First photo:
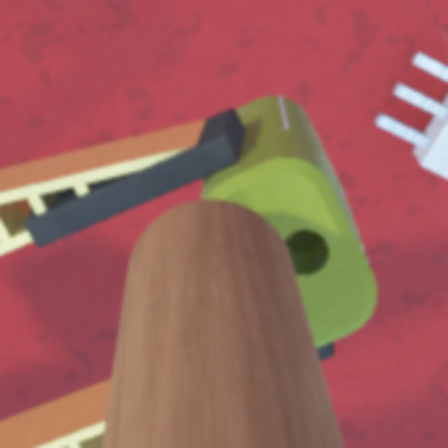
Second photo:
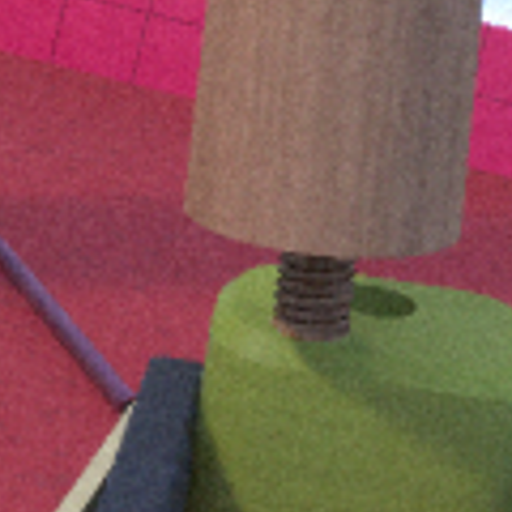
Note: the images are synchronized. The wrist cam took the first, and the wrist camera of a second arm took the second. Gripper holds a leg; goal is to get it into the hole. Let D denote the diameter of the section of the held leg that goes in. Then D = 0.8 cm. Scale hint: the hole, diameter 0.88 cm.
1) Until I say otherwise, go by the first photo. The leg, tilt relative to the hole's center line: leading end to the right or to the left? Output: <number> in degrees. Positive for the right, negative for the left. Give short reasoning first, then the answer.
Leading end at (209, 257)
50 mm back along its center line: (217, 384)
If it were straight, that would be at (200, 409)
The difference has a component of 18.3 px to the right
At about 8.02 px/mm, that's 18.3 / 8.02 = 2.3 mm
Its rear end leans asin(2.3 / 50) = 3° that way, so its leading end points to the left
Answer: -3
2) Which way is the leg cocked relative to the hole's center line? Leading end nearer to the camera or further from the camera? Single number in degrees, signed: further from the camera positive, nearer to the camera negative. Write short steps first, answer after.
Leading end at (209, 257)
50 mm back along its center line: (217, 384)
If it were straight, that would be at (200, 409)
The difference has a component of 23.1 px nearer to the camera
At about 7.27 px/mm, that's 23.1 / 7.27 = 3.2 mm
Its rear end leans asin(3.2 / 50) = 4° that way, so its leading end points further from the camera
Answer: 4
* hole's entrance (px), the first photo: (304, 252)
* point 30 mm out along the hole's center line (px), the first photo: (319, 329)
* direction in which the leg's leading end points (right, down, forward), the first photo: [-0.04, -0.17, 0.98]
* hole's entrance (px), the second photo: (377, 301)
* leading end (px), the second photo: (310, 327)
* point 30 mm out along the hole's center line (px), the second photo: (418, 37)
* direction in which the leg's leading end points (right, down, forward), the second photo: [-0.11, 0.99, 0.04]
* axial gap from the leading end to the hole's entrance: 2.4 mm
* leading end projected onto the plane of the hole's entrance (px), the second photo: (307, 350)
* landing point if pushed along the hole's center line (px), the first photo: (209, 252)
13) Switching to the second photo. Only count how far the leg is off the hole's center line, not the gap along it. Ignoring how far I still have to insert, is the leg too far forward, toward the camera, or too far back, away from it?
It's too far forward.
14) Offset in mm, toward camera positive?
15.4 mm
